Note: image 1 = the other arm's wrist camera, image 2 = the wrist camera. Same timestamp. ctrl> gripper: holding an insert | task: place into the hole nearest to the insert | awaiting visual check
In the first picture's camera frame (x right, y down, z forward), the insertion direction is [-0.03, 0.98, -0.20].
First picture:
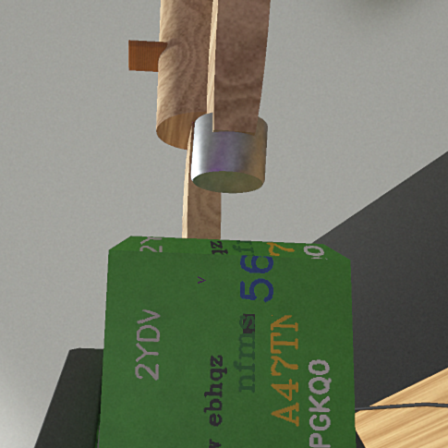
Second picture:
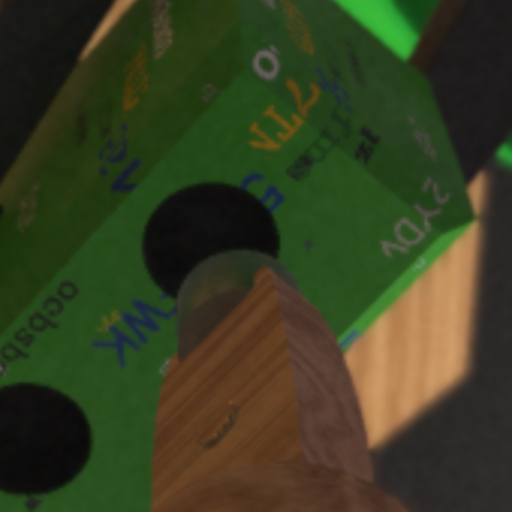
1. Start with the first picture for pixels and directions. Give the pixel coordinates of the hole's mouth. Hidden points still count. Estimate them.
(235, 266)
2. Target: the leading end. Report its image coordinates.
(227, 182)
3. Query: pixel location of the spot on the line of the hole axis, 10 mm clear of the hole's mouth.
(235, 198)
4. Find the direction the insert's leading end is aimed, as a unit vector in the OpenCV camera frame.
[-0.08, 0.98, -0.17]
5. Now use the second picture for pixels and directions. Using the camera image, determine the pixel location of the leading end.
(239, 307)
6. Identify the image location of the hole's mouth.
(210, 246)
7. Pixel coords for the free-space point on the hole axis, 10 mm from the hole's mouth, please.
(216, 297)
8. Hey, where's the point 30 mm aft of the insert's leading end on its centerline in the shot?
(260, 477)
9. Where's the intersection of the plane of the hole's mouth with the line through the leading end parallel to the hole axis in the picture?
(231, 246)
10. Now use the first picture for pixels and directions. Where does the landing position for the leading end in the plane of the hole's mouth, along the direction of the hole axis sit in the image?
(226, 263)
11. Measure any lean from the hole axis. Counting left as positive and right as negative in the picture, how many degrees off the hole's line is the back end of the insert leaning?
-3°
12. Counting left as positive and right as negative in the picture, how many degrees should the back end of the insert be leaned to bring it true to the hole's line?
3°
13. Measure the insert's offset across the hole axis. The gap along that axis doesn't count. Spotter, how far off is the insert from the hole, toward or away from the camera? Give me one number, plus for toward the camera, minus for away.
+1.4 mm
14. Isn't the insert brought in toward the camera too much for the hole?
Yes
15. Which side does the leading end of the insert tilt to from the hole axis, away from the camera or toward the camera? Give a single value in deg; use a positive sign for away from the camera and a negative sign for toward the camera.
2
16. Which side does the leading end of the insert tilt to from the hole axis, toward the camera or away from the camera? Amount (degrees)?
away, 2°
